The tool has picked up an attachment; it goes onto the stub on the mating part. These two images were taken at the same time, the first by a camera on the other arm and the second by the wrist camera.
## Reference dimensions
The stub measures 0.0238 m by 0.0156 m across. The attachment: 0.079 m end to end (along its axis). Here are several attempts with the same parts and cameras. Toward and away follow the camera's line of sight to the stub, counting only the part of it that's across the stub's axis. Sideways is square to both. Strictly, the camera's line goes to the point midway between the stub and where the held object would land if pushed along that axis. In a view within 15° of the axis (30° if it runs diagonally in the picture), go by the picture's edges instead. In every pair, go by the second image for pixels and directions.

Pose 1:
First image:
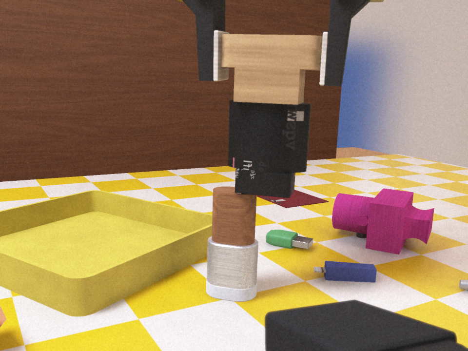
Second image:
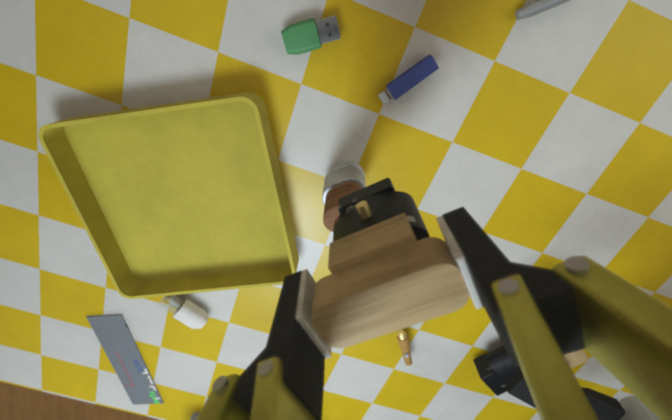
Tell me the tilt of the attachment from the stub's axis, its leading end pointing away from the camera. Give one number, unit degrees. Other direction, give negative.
0
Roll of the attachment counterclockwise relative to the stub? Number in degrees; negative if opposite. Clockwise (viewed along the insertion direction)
0
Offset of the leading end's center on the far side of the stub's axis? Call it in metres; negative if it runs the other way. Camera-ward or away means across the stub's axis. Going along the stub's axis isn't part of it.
-0.007
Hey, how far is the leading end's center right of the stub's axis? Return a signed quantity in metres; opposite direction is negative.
0.015
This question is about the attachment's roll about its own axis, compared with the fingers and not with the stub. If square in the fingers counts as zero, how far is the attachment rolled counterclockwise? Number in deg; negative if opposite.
0

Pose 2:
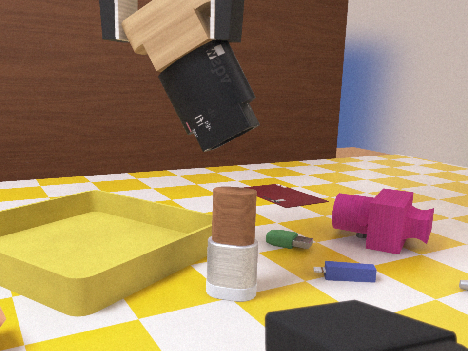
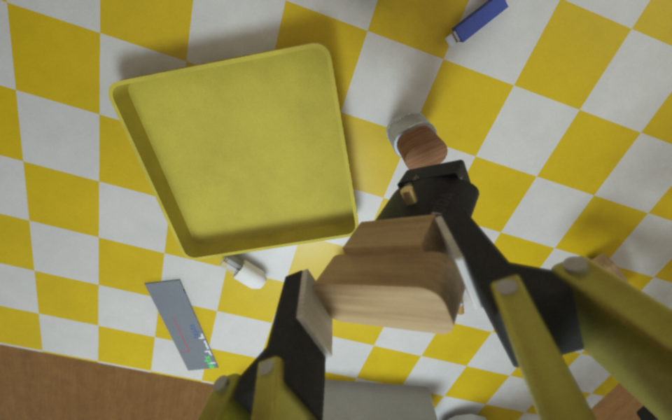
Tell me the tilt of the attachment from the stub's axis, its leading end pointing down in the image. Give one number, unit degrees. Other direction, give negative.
-10
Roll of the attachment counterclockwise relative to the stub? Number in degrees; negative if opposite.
-2
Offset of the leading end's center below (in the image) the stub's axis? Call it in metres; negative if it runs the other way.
0.004
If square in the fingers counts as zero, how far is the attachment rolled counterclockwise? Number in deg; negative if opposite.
-1

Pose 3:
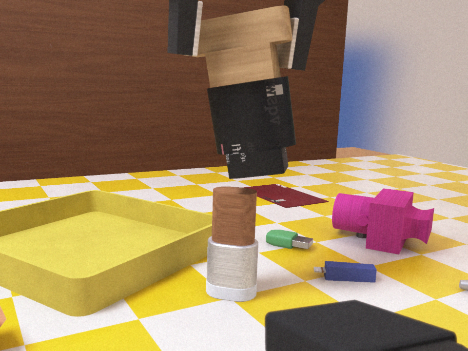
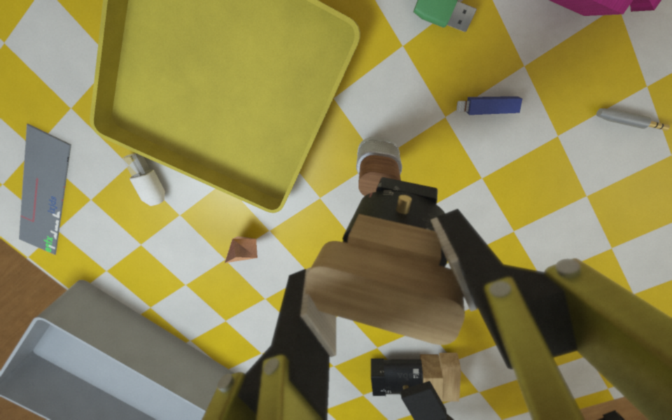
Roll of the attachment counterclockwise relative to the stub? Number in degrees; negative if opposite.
1
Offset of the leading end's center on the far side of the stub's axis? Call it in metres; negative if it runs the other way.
0.004
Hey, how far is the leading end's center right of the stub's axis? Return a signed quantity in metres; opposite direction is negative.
0.012
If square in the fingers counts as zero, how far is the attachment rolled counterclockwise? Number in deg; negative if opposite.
-33

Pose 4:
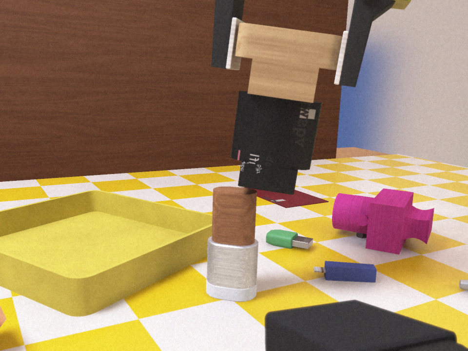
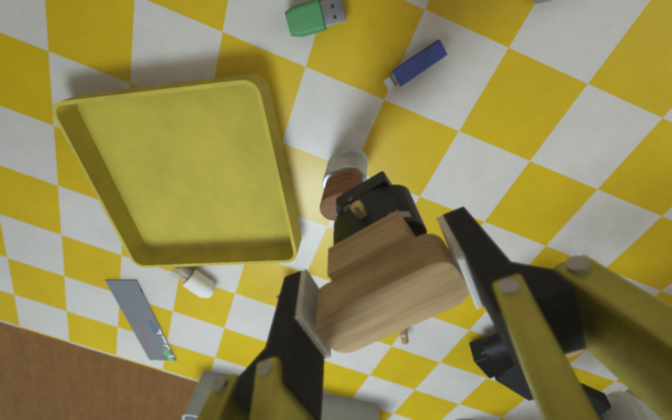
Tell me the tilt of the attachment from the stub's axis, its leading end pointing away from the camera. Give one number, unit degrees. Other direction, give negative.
3
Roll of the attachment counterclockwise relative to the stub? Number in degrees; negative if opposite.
8
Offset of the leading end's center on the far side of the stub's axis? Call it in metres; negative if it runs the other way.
-0.008
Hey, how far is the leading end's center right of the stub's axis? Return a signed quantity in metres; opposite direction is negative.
0.015
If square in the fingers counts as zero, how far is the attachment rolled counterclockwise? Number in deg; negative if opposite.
8

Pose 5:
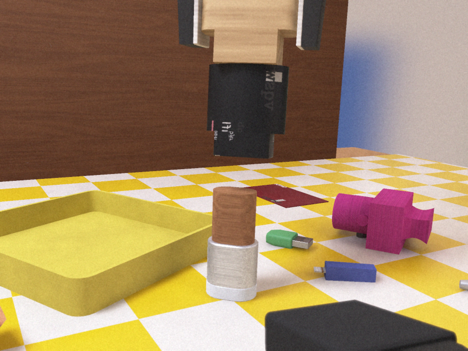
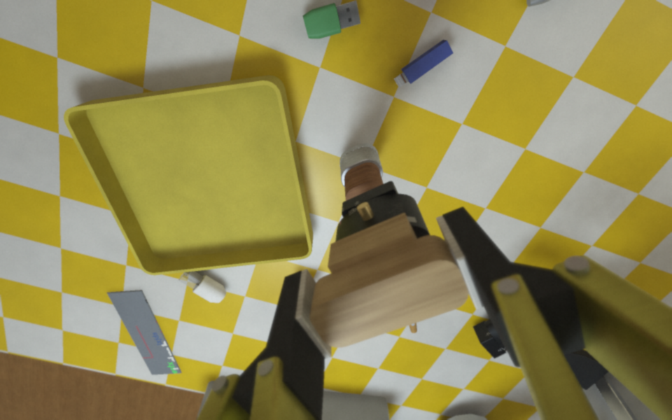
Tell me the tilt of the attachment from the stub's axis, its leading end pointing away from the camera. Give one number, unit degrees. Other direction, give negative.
6
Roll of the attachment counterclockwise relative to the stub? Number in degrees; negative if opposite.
2
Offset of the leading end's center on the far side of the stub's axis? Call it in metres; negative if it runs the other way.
-0.002
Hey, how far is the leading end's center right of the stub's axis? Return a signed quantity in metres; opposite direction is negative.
0.004
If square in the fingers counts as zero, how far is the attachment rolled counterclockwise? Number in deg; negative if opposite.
1

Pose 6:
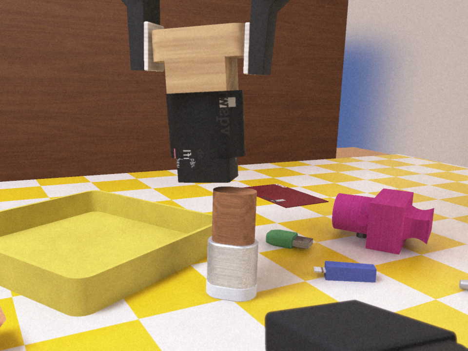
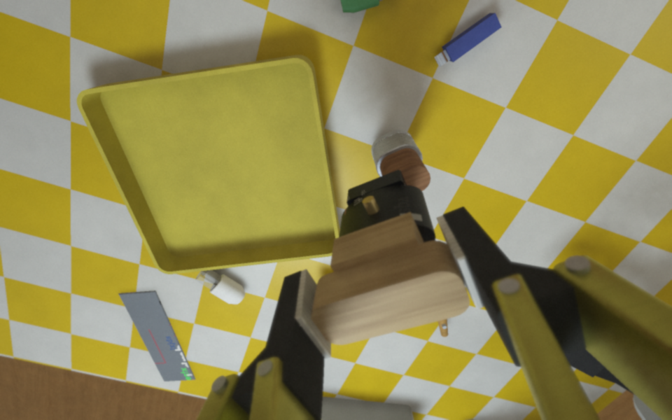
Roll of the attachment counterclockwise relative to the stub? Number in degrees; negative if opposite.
0
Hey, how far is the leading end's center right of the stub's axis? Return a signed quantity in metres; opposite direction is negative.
-0.015
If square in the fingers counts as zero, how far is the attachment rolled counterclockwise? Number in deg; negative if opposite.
0
